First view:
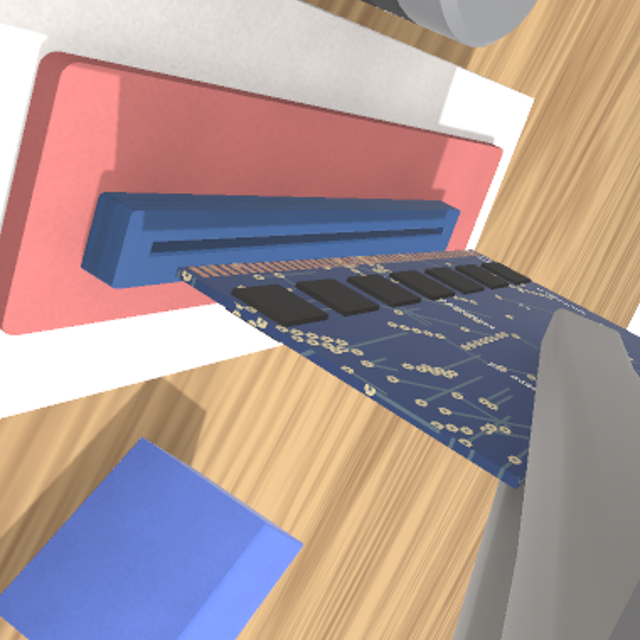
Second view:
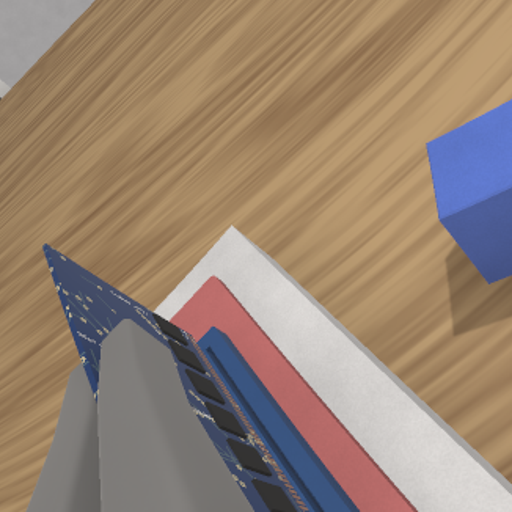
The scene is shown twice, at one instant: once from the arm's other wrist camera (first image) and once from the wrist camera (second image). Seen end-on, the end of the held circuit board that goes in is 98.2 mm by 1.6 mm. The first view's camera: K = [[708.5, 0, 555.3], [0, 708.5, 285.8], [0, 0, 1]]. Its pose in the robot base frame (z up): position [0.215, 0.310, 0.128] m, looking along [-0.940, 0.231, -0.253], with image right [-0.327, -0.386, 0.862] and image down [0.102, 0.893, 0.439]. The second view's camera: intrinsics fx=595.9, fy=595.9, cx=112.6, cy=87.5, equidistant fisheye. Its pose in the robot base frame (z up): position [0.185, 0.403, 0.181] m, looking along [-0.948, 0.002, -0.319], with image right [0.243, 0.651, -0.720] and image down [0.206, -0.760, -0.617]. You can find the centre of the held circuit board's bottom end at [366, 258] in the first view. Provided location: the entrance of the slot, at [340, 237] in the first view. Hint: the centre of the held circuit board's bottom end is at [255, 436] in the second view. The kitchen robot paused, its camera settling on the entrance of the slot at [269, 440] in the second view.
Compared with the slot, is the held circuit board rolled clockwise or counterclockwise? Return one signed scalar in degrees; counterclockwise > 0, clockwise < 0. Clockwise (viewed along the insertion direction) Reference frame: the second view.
-1

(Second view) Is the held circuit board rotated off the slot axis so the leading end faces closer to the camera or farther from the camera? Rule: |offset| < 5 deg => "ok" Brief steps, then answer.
If it were straight, the held circuit board would be seen about 41° from end-on
It's seen about 39° from end-on
Its back end leans 41 - 39 = 2° closer to the camera, so its leading end points farther from the camera
=> ok

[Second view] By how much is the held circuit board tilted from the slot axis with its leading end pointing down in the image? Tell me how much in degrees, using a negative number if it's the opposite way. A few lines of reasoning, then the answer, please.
Leading end at [255, 436]
50 mm back along its center line: [126, 376]
If it were straight, that would be at [124, 371]
The difference has a component of 3.5 px down in the image
At about 4.37 px/mm, that's 3.5 / 4.37 = 0.8 mm
Its back end leans asin(0.8 / 50) = 1° that way, so its leading end points up in the image
=> -1

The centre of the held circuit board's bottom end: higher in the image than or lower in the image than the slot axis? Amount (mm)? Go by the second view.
lower, 0.5 mm

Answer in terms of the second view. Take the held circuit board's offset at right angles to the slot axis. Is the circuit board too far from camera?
No
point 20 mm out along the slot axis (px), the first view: [412, 275]
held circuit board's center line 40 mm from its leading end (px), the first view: [518, 343]
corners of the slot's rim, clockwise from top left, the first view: [166, 242], [441, 228], [439, 234], [163, 253]
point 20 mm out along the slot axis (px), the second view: [226, 420]
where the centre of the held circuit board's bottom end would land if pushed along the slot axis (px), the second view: [274, 445]
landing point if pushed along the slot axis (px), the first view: [332, 240]

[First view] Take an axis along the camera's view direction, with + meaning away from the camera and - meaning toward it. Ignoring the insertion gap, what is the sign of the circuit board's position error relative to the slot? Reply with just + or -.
-

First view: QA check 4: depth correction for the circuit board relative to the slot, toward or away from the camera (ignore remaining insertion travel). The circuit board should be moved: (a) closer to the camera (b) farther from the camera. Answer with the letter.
b
